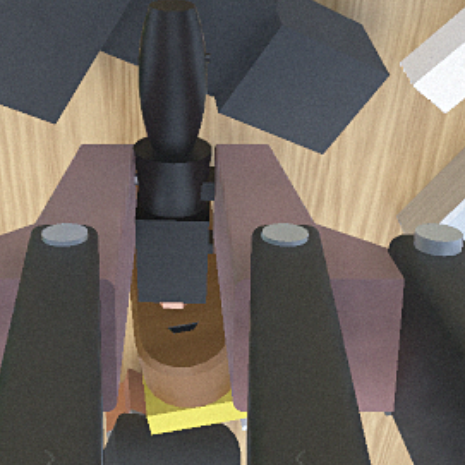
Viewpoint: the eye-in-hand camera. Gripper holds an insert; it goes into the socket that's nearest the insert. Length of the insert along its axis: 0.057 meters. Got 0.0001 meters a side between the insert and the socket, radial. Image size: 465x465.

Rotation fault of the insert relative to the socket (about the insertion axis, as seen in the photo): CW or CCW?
CW

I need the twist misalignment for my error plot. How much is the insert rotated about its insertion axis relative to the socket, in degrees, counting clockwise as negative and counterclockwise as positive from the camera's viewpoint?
-9°

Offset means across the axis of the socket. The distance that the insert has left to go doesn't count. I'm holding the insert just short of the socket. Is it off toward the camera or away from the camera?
It's off toward the camera.

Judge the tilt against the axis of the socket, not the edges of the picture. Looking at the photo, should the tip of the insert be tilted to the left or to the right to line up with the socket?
To the right.

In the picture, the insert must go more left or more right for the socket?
More right
